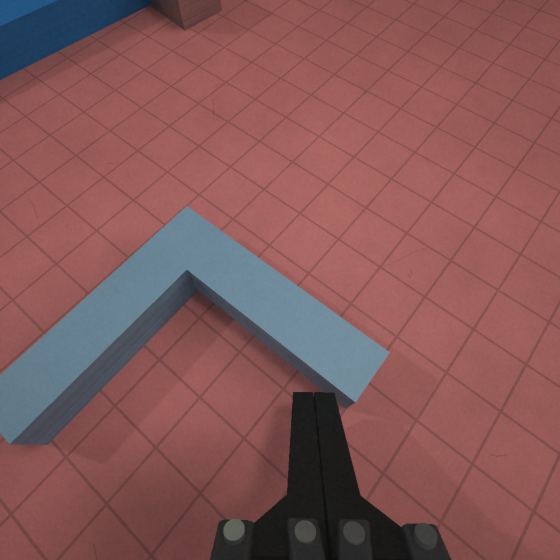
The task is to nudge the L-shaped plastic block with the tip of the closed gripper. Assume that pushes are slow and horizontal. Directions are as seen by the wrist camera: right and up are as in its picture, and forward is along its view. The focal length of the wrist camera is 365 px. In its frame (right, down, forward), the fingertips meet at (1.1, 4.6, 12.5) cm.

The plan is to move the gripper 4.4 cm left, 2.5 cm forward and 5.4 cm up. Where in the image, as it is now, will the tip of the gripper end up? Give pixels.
(199, 262)

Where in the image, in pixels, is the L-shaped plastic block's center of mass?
(192, 317)

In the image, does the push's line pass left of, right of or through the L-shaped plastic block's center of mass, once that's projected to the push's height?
Right of it

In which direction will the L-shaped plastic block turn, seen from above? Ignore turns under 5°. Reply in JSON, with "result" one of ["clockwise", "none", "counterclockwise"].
{"result": "counterclockwise"}

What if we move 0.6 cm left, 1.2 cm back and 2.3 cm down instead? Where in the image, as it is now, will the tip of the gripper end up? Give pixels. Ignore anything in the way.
(295, 503)
